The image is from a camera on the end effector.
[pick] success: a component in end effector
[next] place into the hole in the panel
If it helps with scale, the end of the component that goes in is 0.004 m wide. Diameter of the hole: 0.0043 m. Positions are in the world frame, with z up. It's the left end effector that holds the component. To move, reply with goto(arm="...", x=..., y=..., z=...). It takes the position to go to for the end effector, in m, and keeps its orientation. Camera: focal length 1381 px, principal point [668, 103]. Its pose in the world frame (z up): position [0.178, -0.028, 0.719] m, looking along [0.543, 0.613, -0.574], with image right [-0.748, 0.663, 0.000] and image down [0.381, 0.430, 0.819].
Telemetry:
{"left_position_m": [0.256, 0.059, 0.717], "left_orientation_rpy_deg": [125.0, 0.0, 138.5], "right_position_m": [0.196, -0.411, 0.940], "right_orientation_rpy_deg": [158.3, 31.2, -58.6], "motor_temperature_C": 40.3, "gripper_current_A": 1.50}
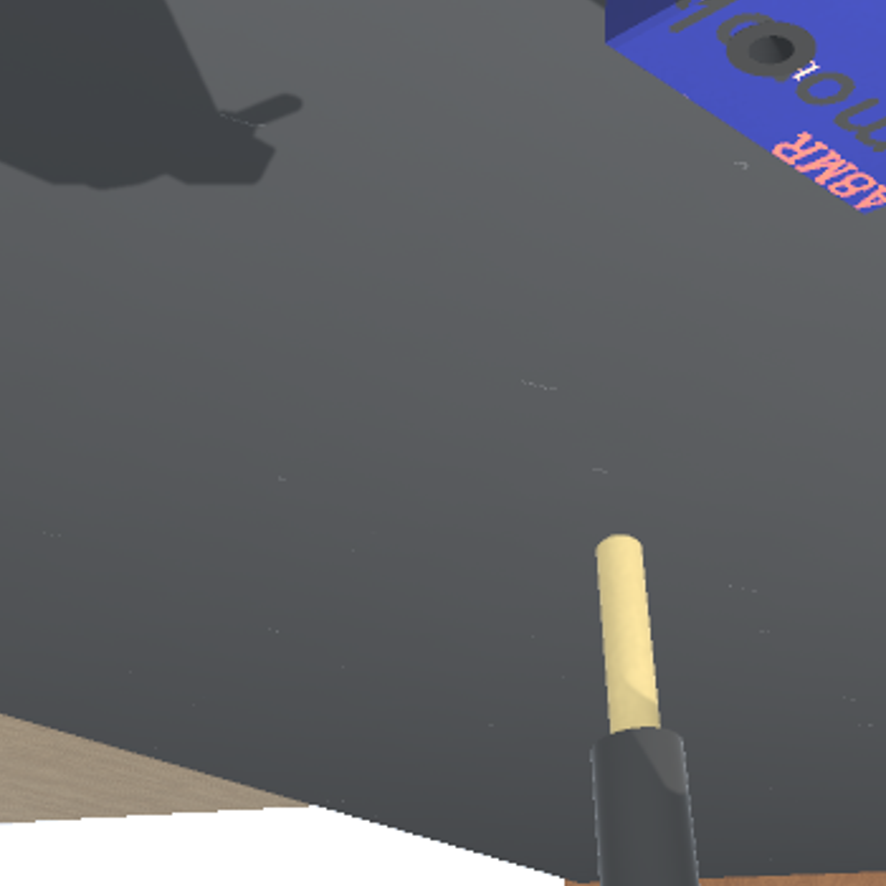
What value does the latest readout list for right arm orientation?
[158.3, 31.2, -58.6]
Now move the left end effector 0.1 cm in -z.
goto(arm="left", x=0.256, y=0.059, z=0.716)
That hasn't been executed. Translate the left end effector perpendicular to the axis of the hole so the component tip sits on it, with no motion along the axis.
goto(arm="left", x=0.231, y=0.052, z=0.717)
